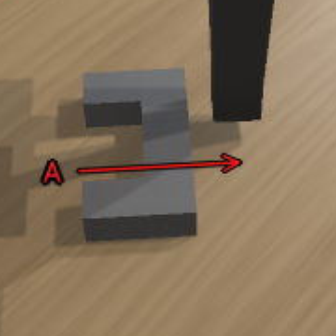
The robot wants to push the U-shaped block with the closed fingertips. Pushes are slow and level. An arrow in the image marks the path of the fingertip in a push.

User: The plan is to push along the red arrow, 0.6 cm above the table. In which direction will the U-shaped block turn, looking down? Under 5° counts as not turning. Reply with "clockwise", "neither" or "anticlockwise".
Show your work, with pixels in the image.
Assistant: The push goes from (79, 171) to (238, 162).
In the image, it goes mostly right.
The center of mass is at (147, 150).
The push's line passes below the center of mass.
Pushing right, below the center of mass, turns it counterclockwise.
Answer: anticlockwise
